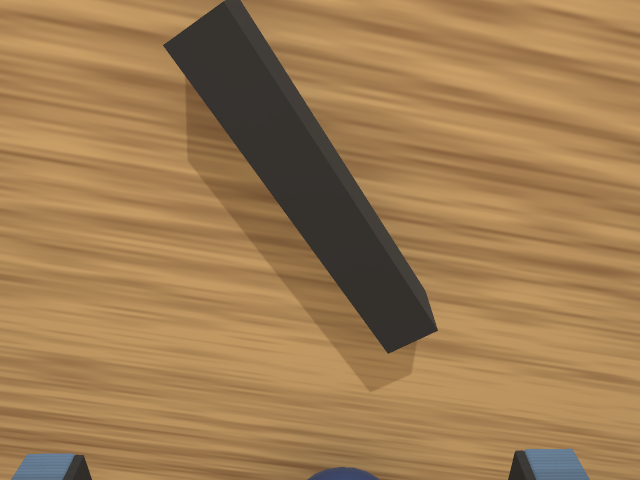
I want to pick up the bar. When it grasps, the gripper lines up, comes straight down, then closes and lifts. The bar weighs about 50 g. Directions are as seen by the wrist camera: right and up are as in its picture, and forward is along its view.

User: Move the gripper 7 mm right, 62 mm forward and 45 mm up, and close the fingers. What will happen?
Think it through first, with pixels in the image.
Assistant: Open fingertips: (208, 235) and (456, 232)
Their height above the table: 28 mm
Way in: clear.
Between the pads: nothing. They close 4 mm short of it.
Answer: The fingers miss it, and close on air.

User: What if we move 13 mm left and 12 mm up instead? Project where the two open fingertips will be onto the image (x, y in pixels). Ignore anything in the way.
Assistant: (20, 415) and (434, 411)

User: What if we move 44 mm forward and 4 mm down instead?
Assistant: (165, 417) and (447, 415)
